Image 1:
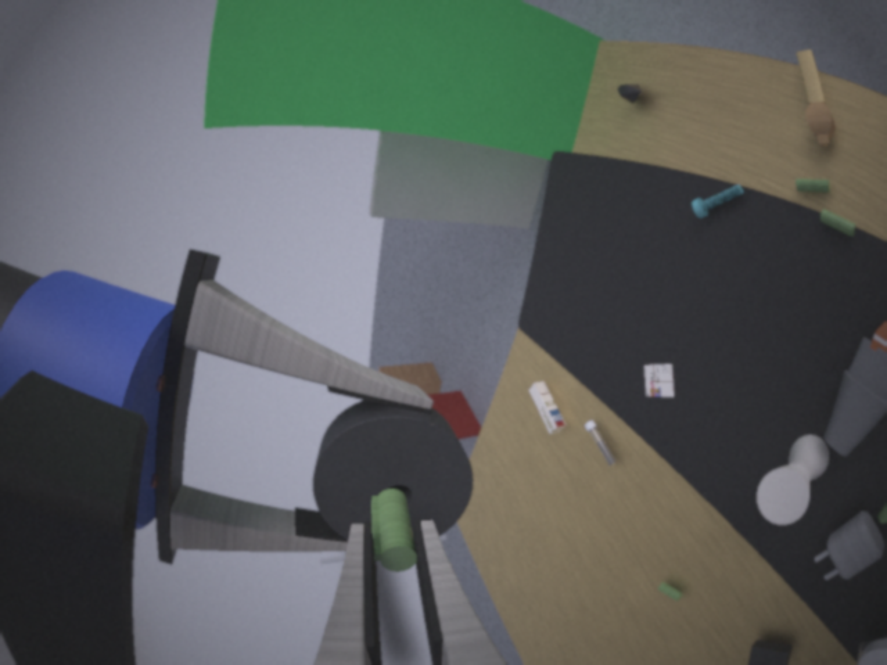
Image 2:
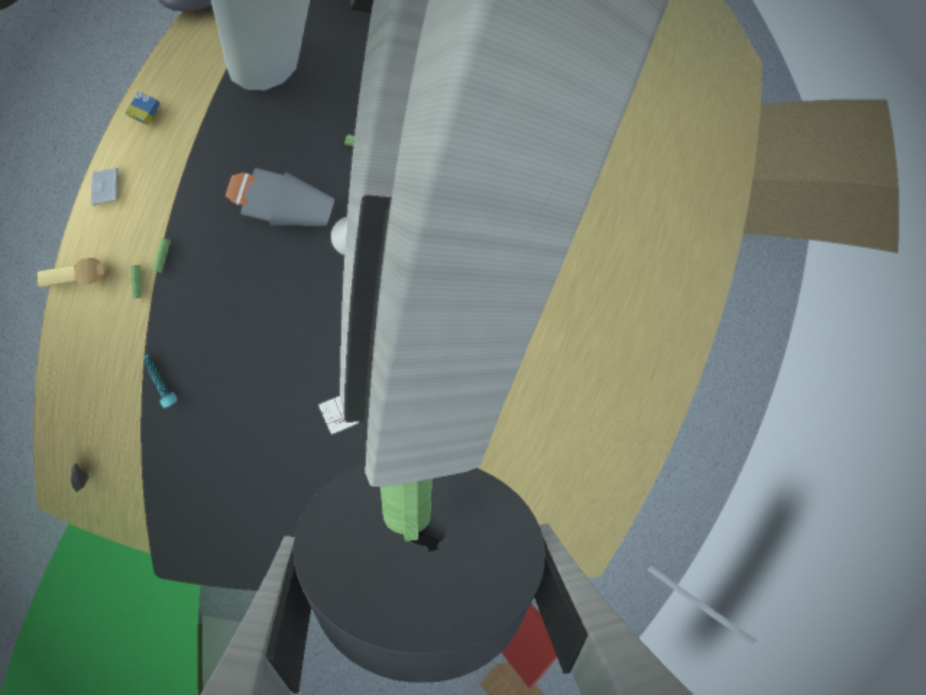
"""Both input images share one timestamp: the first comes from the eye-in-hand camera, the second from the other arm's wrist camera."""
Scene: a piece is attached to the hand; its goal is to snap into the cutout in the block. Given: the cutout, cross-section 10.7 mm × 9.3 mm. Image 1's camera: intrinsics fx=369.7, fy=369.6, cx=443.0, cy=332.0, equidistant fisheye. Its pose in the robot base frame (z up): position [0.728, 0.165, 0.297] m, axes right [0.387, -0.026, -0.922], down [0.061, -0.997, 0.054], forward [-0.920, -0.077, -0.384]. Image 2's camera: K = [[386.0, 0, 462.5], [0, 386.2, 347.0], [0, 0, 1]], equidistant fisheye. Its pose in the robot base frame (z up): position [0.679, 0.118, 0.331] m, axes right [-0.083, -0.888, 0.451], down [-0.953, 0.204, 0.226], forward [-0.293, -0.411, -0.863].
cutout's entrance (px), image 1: (398, 496)
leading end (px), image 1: (391, 501)
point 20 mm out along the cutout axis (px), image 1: (405, 532)
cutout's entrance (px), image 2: (425, 529)
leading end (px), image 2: (406, 515)
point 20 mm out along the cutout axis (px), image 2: (427, 463)
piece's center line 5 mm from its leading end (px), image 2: (406, 498)
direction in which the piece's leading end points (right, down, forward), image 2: [-0.08, 0.89, 0.44]
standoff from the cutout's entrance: 10 mm
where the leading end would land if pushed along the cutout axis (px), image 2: (407, 546)
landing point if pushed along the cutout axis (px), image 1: (389, 483)
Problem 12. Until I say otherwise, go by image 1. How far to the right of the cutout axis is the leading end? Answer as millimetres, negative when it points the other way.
-3
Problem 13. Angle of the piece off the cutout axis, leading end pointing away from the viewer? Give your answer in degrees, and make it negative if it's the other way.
1
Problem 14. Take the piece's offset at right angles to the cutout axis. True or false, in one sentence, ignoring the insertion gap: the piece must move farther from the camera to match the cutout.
True, it must move farther from the camera.
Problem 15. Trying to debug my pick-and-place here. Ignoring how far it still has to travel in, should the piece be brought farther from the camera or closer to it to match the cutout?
Farther
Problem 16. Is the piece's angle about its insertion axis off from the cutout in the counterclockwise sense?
No.
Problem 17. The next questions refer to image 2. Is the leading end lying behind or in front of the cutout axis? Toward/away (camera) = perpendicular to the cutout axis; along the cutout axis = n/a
in front
